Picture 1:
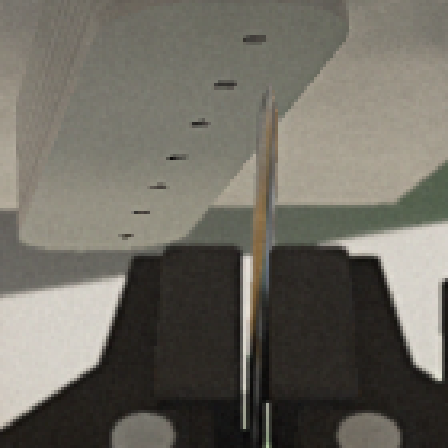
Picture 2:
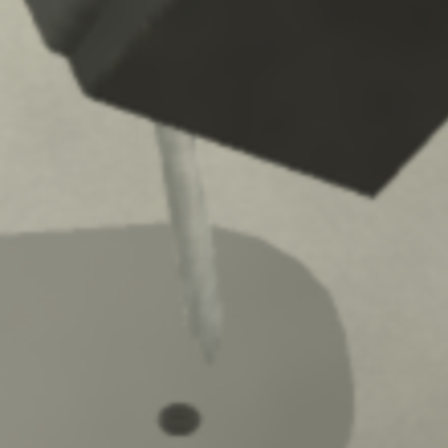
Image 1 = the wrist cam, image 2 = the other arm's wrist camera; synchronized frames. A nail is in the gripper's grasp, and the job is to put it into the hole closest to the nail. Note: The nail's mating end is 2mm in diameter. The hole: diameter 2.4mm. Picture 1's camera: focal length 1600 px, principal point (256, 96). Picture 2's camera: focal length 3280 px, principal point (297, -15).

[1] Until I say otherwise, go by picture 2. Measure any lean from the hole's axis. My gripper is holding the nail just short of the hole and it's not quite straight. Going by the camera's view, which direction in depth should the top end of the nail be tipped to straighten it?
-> Toward the camera

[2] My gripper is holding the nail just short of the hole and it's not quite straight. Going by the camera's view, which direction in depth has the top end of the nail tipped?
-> Away from the camera

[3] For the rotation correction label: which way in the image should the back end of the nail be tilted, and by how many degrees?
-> Right, 5°

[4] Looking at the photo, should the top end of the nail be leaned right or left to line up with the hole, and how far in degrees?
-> Right, 5°

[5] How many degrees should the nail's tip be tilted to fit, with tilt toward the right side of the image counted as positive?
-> -5°

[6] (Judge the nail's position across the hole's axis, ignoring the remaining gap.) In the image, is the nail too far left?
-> No
